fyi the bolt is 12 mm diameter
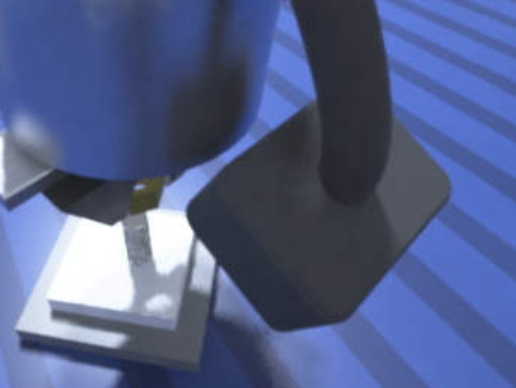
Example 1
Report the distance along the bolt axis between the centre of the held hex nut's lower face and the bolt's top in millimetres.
10 mm
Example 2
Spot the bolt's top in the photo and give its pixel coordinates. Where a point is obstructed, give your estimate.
x=134, y=218
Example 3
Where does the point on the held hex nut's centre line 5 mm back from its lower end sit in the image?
x=136, y=187
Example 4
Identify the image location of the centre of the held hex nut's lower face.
x=137, y=196
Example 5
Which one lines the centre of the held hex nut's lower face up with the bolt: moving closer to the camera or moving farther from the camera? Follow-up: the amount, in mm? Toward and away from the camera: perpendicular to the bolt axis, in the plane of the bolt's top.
closer, 3 mm
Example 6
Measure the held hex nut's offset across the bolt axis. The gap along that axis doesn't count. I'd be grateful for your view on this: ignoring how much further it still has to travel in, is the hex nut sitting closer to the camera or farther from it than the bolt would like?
farther
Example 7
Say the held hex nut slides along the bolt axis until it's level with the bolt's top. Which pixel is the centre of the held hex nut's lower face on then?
x=139, y=212
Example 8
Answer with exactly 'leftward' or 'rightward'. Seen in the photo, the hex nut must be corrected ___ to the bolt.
leftward
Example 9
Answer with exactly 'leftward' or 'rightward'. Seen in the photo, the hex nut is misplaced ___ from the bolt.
rightward
